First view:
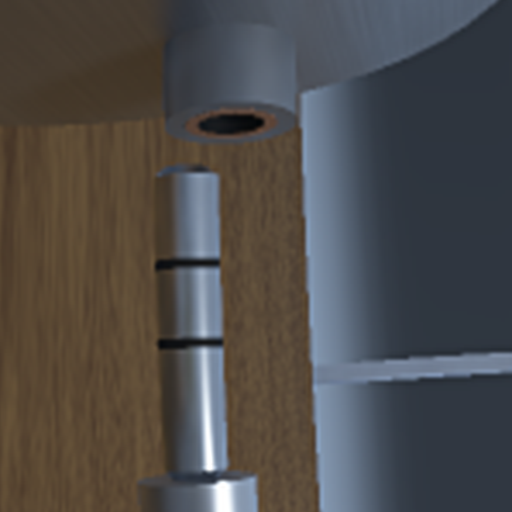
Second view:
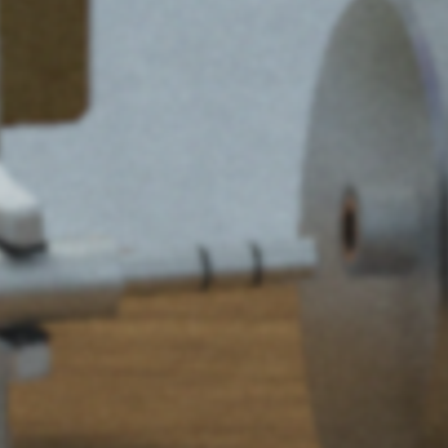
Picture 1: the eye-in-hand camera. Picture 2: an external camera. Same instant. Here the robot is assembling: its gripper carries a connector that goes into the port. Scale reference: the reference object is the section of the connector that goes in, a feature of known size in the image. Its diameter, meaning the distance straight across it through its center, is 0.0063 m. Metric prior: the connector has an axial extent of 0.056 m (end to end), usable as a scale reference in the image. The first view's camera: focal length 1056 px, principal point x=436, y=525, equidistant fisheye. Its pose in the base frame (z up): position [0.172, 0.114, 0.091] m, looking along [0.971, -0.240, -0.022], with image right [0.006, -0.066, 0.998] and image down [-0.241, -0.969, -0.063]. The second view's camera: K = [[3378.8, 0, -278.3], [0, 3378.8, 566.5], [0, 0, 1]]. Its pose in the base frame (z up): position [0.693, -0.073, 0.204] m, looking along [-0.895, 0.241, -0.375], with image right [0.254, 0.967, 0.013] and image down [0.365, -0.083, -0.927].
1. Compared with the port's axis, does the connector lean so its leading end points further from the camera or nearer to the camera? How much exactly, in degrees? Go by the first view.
6° nearer
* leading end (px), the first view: x=185, y=168
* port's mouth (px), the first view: x=231, y=124
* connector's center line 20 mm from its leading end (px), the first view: x=191, y=374
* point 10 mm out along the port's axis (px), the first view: x=234, y=222
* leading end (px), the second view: x=316, y=260
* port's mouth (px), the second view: x=349, y=230
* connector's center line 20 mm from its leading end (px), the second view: x=179, y=271
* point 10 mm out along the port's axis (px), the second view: x=279, y=231
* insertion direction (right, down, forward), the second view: [1.00, -0.02, 0.08]
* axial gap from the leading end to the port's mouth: 4.3 mm
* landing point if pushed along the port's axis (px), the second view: x=345, y=259
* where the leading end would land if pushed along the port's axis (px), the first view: x=184, y=127

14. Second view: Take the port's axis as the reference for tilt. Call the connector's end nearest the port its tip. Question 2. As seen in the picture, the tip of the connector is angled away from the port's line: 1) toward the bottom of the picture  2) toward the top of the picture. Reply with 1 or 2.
2

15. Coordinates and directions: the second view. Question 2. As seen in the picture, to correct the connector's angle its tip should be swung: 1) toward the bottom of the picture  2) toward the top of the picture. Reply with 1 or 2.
1
